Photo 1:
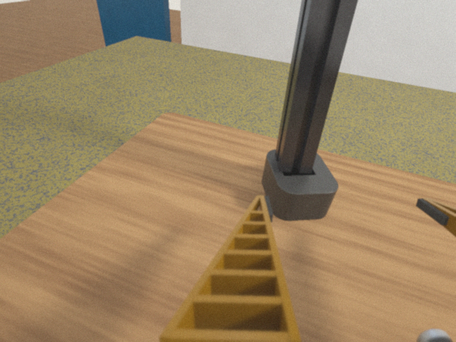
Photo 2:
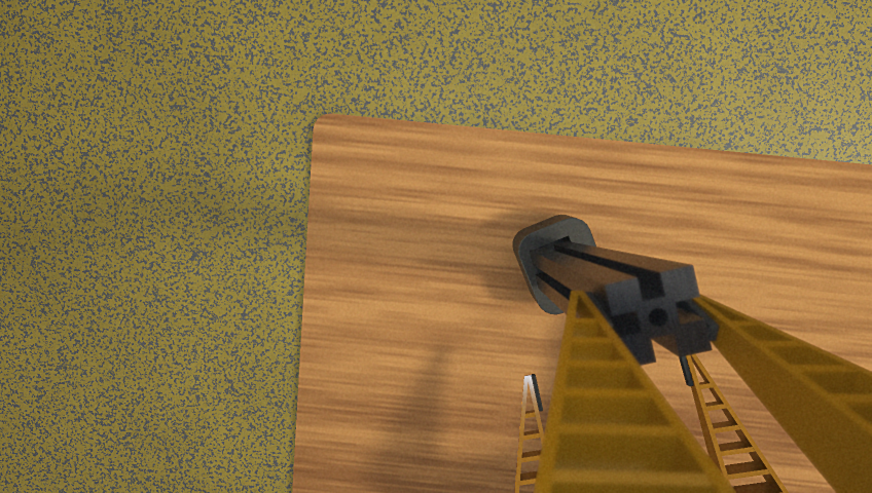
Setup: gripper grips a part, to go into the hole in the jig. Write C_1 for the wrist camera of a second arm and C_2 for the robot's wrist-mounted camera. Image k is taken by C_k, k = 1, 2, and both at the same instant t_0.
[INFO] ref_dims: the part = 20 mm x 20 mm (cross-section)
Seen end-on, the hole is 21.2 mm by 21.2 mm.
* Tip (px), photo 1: (292, 163)
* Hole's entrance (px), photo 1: (294, 165)
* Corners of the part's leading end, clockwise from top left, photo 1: (274, 155), (304, 156), (311, 173), (278, 171)
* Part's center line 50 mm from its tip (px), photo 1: (309, 85)
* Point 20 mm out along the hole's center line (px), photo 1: (302, 138)
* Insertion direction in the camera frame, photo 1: [-0.08, 0.77, 0.63]
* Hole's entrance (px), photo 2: (556, 262)
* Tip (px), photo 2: (553, 264)
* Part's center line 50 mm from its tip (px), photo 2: (575, 275)
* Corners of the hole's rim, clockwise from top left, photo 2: (529, 251), (568, 235), (583, 273), (544, 288)
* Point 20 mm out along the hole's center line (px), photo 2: (565, 269)
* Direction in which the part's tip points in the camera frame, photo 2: [0.07, -0.05, 1.00]
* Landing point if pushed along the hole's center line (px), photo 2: (552, 264)
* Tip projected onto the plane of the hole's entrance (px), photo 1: (291, 165)
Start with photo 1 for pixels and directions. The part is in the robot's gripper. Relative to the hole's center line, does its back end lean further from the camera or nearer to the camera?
Further
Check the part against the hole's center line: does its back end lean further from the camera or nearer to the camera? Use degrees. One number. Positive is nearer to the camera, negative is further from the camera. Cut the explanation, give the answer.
-5
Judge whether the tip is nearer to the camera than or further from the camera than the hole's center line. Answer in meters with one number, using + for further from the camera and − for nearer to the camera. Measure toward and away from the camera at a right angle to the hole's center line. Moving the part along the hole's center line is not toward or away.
-0.0013
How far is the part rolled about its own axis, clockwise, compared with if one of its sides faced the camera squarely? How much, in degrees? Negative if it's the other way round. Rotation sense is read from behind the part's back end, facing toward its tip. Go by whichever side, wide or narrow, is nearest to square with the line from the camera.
-16
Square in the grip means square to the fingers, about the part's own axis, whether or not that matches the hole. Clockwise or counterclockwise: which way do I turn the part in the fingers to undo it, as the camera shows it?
clockwise
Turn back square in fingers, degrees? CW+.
+14°
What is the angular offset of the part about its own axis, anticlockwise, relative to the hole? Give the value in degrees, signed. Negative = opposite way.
-9
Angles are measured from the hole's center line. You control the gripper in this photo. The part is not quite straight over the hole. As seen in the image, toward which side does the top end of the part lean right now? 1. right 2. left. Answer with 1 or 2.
2
